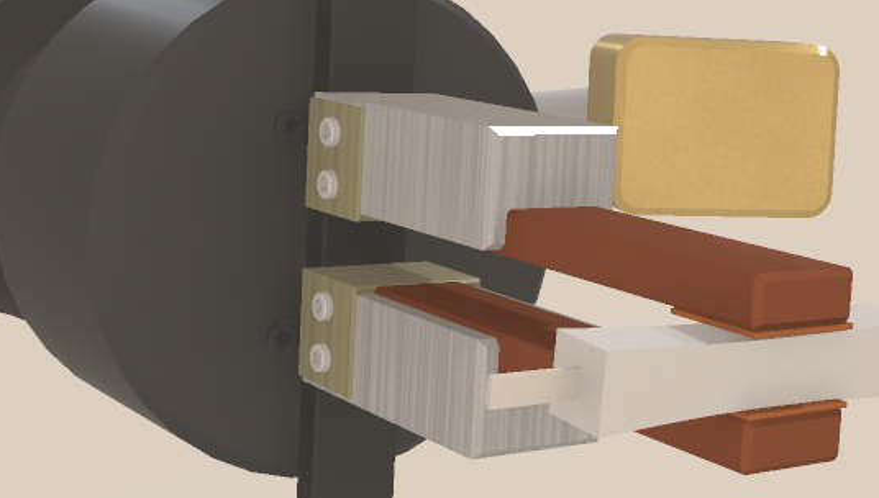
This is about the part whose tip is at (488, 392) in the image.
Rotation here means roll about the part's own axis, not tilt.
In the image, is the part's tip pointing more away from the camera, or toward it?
Toward
